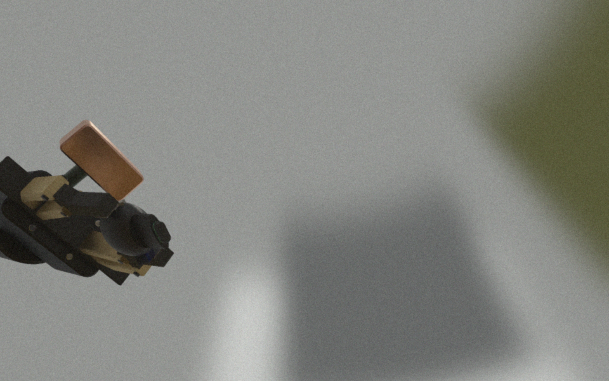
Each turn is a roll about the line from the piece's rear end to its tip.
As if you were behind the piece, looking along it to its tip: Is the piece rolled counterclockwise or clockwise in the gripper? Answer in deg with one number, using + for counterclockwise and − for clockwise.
20
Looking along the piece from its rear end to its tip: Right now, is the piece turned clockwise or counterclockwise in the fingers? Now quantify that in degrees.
Counterclockwise, 20 degrees
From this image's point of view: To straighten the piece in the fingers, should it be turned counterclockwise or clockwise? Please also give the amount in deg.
Counterclockwise, 20 degrees
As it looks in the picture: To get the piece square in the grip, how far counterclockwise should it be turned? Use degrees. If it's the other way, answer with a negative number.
20
